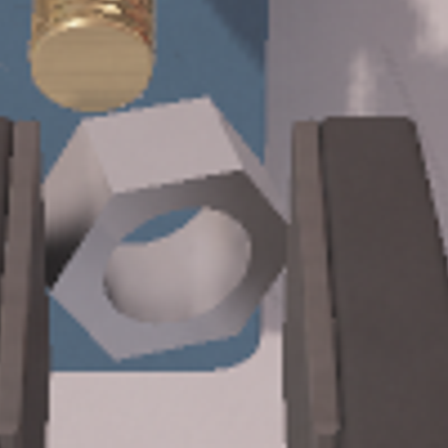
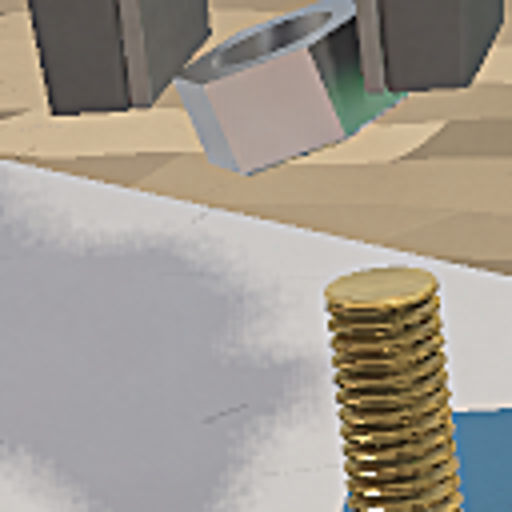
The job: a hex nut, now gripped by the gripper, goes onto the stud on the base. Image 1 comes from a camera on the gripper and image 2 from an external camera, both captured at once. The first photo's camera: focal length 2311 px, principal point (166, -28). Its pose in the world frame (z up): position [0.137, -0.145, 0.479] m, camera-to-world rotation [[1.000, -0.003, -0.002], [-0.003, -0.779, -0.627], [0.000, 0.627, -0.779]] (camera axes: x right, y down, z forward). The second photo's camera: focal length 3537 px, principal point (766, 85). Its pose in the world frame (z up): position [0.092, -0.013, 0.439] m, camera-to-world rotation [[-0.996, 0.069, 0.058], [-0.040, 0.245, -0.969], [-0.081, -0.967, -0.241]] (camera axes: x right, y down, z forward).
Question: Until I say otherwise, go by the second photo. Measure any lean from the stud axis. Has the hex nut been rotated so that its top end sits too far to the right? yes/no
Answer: no
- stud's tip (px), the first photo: (91, 68)
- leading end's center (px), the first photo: (144, 189)
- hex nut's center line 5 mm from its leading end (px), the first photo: (168, 245)
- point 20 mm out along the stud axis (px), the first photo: (82, 306)
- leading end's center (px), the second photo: (312, 130)
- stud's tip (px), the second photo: (380, 282)
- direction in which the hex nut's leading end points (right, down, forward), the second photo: [0.36, 0.90, 0.25]
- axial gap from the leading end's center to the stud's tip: 11.0 mm
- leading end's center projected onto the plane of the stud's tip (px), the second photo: (330, 287)
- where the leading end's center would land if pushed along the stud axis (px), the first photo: (146, 65)
